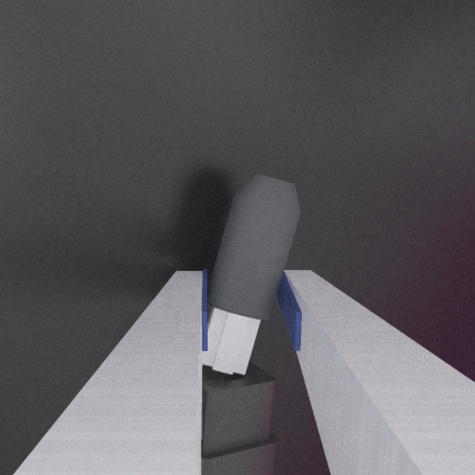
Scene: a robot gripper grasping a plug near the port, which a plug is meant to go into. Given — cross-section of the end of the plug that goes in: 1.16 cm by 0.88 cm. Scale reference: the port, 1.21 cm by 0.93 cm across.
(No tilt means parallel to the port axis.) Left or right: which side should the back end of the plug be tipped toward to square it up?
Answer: Left
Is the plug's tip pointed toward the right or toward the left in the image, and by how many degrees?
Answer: Toward the left, 10°
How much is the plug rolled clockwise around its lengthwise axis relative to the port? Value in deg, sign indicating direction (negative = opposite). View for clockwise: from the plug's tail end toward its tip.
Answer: +30
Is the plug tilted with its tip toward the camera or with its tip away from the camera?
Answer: It's tilted 6° with its tip toward the camera.
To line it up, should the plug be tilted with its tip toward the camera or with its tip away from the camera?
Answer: Tilt it 6° with its tip away from the camera.
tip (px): (221, 365)
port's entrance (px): (223, 370)
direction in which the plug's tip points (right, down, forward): [-0.26, 0.96, 0.14]
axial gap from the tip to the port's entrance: 1.4 mm
